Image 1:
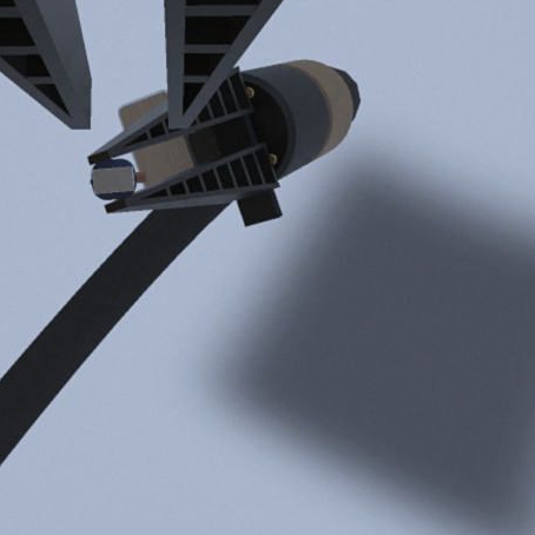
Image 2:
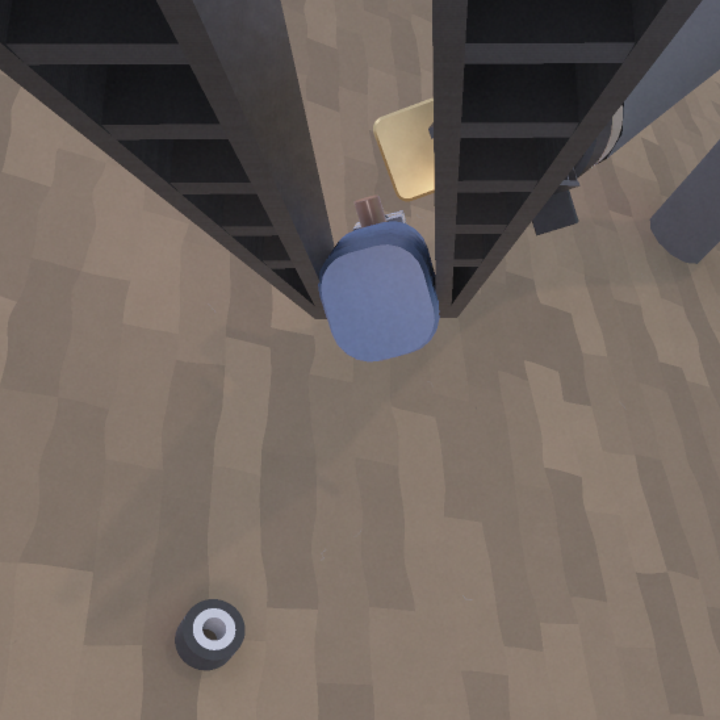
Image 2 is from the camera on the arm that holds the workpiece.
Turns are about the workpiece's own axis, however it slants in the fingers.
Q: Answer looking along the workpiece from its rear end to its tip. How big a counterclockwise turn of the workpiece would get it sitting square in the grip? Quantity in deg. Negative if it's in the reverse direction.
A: -15

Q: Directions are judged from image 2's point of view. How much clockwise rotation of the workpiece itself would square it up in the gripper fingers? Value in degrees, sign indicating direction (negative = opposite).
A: 15

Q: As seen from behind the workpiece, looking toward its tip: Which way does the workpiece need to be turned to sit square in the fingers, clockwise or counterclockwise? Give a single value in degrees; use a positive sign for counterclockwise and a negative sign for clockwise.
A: -15

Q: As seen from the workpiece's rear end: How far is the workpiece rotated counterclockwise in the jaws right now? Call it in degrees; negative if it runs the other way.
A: 15

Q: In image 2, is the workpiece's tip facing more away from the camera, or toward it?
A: away
